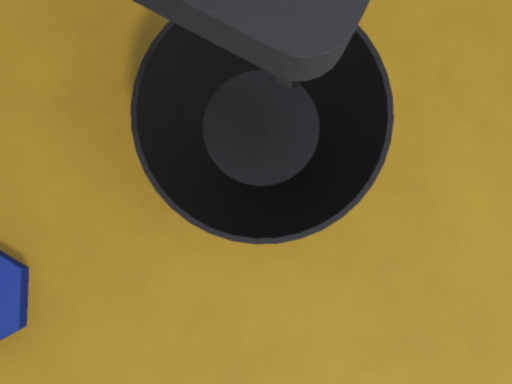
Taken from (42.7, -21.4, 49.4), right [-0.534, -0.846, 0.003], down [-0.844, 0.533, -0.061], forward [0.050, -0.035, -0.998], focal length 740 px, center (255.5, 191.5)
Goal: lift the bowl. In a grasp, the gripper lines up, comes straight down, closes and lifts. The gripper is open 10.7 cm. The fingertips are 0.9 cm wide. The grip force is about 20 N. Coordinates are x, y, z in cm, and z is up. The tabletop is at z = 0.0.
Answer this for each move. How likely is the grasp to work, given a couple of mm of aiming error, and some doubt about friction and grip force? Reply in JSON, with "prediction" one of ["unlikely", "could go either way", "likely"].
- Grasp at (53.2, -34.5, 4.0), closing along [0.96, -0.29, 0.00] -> {"prediction": "unlikely"}
